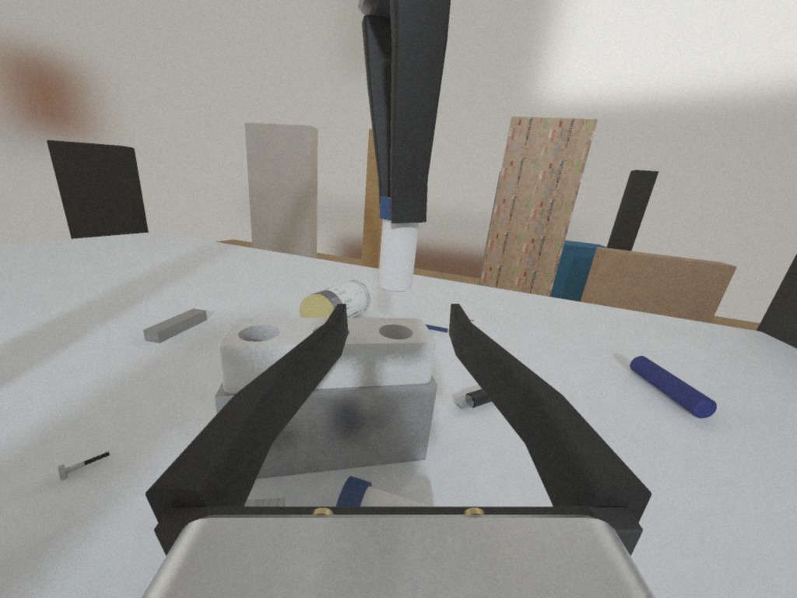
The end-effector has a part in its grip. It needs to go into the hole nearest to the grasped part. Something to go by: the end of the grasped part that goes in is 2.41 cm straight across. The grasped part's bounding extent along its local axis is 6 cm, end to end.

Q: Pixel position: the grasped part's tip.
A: [394, 287]
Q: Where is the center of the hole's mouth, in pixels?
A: [395, 331]
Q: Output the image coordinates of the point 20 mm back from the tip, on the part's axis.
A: [397, 259]
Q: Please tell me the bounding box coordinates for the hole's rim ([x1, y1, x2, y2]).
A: [378, 324, 412, 339]
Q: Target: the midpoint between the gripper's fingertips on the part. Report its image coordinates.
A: [401, 219]
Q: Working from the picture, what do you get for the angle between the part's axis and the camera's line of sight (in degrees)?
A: 73
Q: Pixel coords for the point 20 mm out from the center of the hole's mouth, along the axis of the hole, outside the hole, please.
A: [398, 306]
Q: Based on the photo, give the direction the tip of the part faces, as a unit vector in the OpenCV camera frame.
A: [-0.09, 0.94, 0.32]
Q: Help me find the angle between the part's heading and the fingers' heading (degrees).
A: 6
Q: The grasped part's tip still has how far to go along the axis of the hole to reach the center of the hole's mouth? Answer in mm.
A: 32 mm
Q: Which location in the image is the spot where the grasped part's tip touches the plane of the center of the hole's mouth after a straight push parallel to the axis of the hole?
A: [390, 328]
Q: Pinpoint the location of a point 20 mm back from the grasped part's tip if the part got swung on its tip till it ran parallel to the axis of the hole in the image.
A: [397, 259]
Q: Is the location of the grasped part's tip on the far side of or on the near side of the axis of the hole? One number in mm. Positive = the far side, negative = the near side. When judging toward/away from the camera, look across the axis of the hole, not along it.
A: 5
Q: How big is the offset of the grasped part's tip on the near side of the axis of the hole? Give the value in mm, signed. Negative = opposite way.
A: -5
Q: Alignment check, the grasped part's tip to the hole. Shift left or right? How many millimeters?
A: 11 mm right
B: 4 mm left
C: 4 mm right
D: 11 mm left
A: C
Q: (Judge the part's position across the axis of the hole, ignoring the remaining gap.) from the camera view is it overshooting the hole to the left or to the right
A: to the left
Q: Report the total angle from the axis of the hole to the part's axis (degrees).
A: 0
